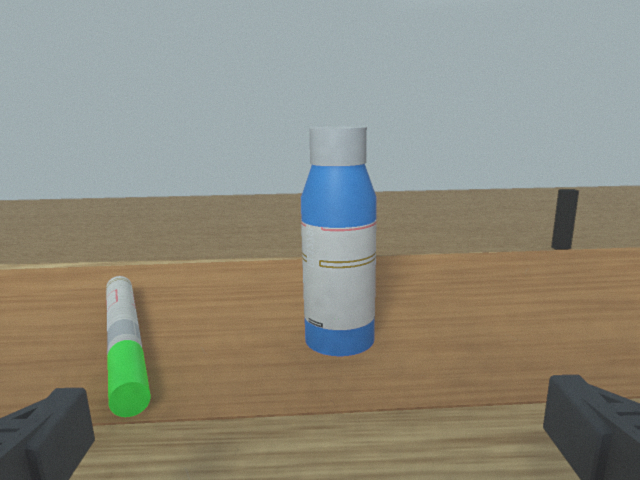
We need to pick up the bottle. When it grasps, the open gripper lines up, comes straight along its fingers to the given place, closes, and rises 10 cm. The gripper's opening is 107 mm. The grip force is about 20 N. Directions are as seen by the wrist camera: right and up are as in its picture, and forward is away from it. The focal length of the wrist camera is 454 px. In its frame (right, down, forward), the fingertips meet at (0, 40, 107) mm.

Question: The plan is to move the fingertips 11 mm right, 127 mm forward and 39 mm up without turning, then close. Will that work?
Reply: Yes.
